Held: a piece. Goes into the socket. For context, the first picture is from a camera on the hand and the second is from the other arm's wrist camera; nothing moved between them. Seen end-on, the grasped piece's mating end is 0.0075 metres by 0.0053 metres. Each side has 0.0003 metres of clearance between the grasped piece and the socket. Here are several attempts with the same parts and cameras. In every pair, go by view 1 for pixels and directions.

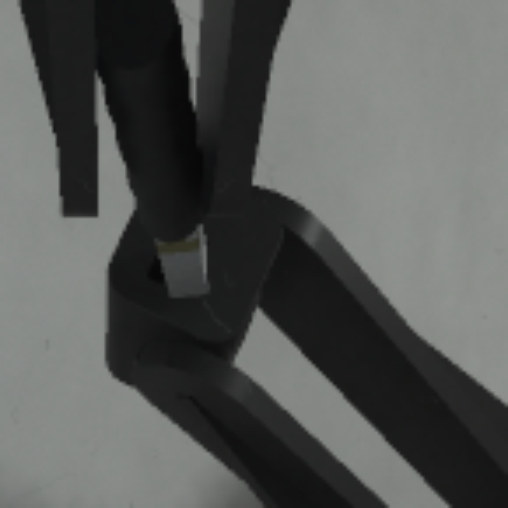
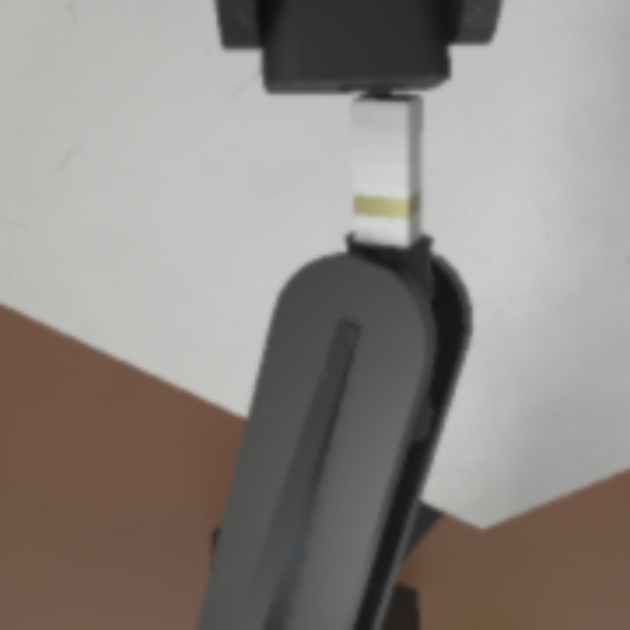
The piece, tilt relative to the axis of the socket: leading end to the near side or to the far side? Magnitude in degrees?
2.9° to the near side

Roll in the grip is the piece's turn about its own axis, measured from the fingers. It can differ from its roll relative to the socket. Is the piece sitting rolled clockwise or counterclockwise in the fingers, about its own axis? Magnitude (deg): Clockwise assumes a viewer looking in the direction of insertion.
0.6° clockwise

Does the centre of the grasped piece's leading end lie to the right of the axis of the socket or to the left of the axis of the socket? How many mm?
1.8 mm right

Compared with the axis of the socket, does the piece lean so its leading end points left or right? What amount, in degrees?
12.9° right

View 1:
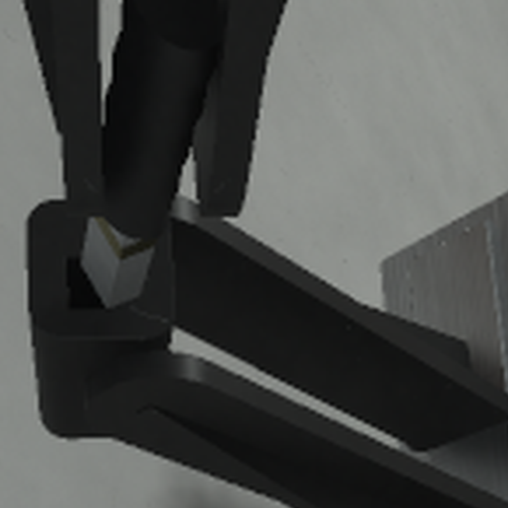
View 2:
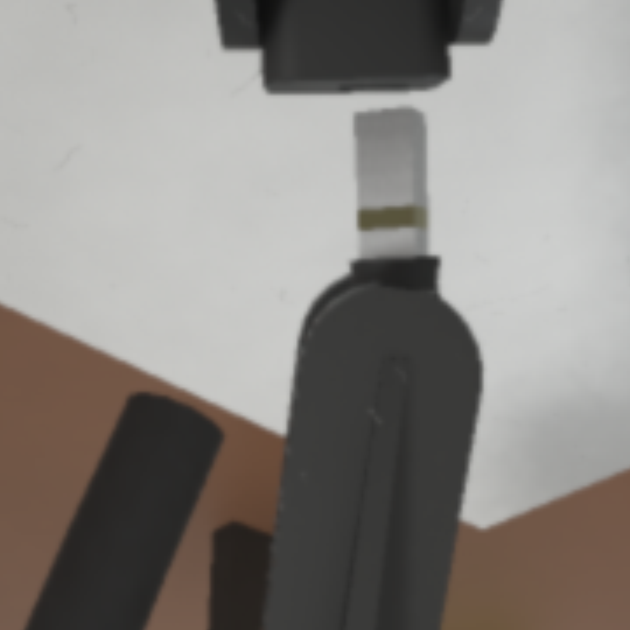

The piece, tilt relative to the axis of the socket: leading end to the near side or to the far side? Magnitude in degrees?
0.7° to the near side

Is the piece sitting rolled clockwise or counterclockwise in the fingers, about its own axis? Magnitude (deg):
26.7° counterclockwise

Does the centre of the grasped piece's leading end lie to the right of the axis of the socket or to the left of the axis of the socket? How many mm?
3.0 mm right

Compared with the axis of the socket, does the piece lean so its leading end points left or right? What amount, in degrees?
7.1° left

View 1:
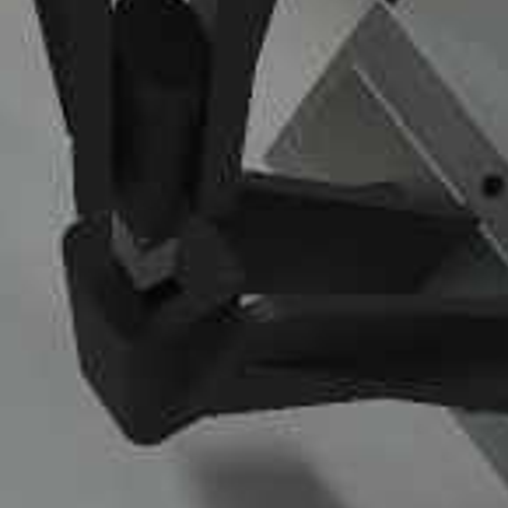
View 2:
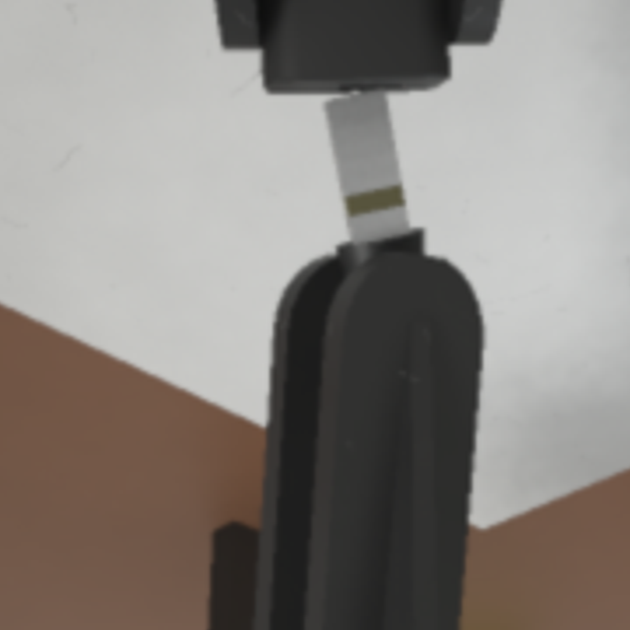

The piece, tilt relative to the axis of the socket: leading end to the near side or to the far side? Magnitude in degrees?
8.9° to the far side

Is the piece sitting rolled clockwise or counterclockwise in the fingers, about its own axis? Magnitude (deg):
27.7° counterclockwise

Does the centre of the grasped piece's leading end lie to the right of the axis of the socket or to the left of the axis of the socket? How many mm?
1.2 mm left

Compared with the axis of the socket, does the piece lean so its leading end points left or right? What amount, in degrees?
3.2° left

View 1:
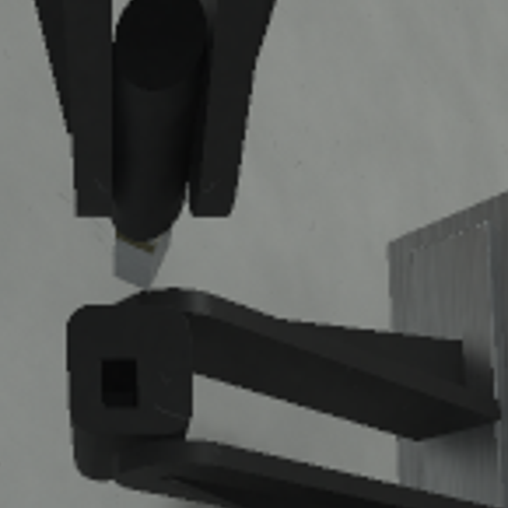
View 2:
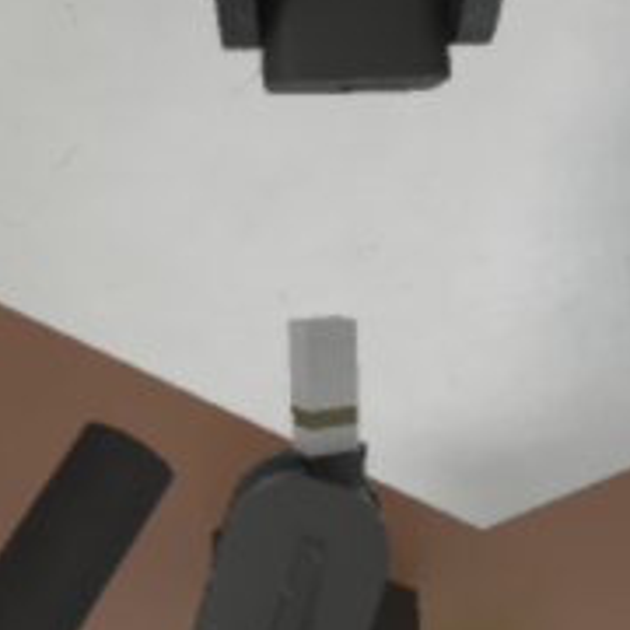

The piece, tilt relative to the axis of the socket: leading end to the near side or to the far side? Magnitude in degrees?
1.0° to the near side

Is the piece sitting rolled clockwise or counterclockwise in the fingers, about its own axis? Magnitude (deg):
25.5° clockwise

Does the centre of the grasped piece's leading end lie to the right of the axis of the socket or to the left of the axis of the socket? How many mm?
2.0 mm right

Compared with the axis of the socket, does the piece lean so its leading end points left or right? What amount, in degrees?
0.1° right

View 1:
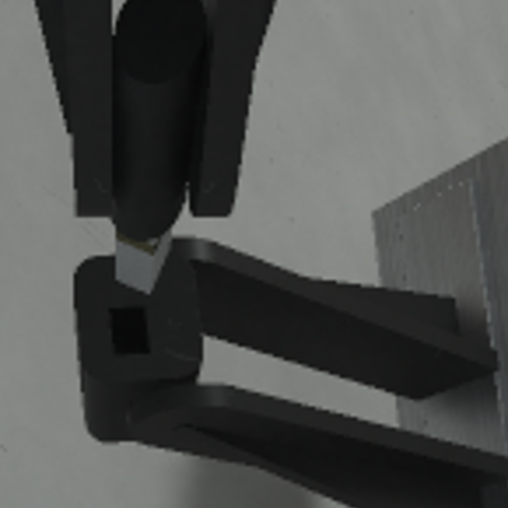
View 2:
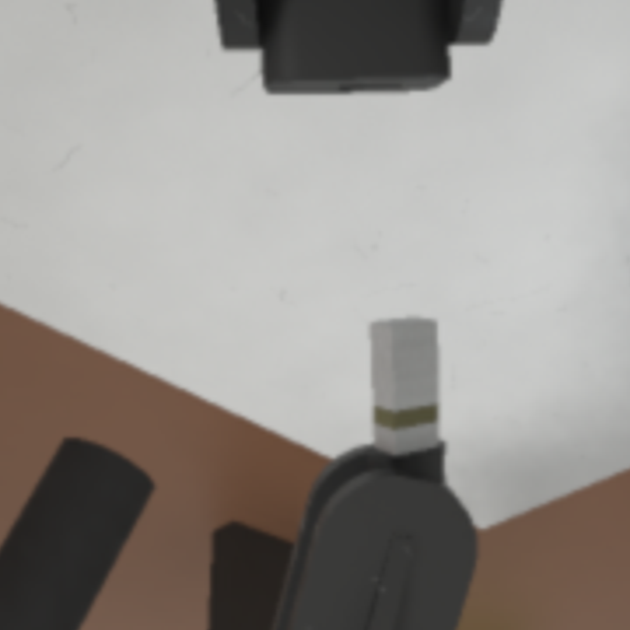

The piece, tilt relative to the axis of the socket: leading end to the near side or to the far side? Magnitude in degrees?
0.0°

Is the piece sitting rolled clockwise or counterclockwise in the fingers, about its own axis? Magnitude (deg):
24.6° clockwise

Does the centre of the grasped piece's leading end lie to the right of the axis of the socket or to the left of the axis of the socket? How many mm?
1.3 mm right

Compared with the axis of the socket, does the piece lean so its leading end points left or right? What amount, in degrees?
0.0°

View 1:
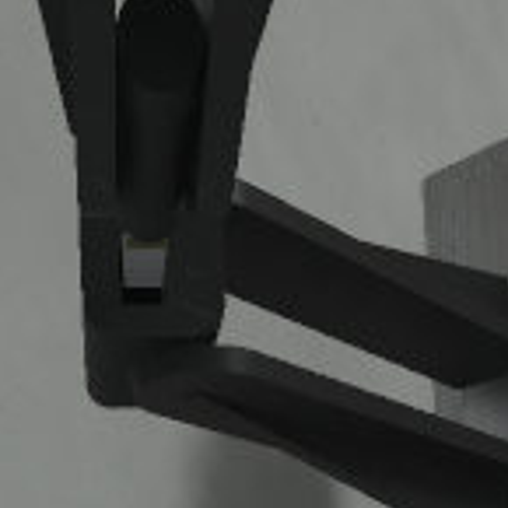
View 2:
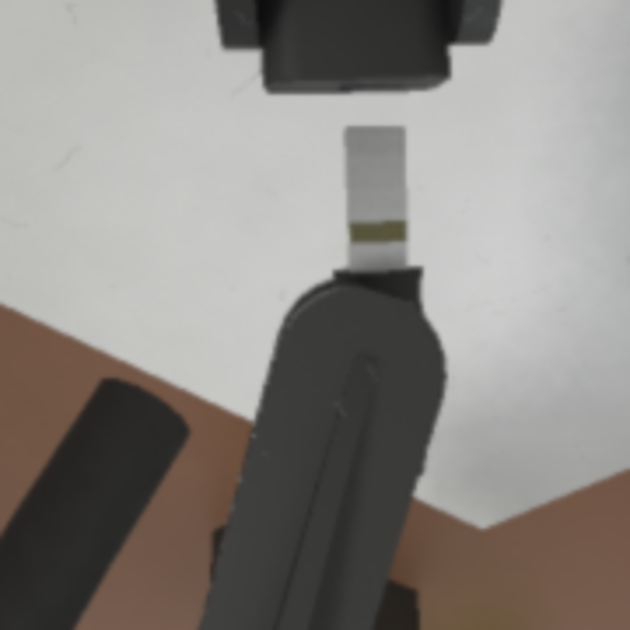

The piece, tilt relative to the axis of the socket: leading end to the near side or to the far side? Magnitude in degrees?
0.0°

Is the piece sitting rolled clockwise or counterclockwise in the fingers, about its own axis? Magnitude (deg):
0.0°

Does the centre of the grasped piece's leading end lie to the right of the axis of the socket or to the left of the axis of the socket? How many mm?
0.0 mm

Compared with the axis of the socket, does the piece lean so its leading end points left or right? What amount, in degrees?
0.0°
